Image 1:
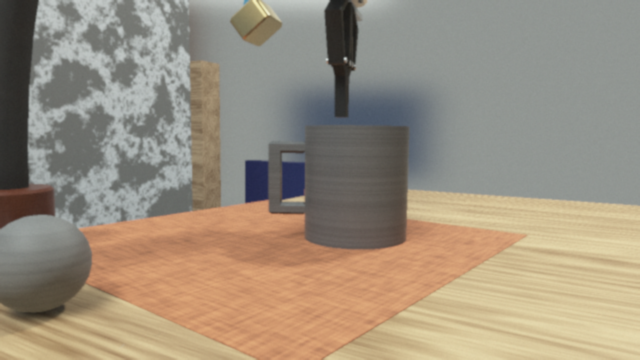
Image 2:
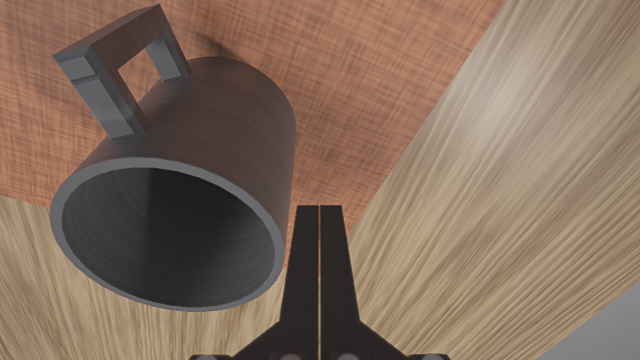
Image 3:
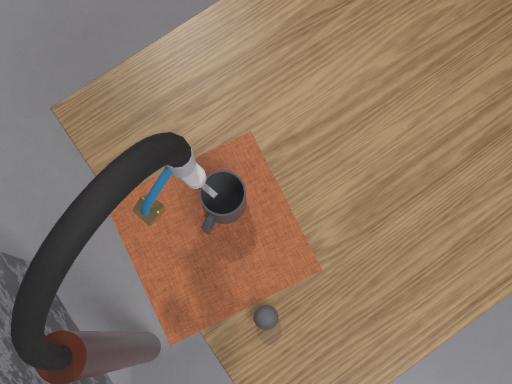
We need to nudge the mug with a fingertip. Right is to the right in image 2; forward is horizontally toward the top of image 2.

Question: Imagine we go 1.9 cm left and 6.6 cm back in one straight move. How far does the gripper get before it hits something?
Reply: All the way
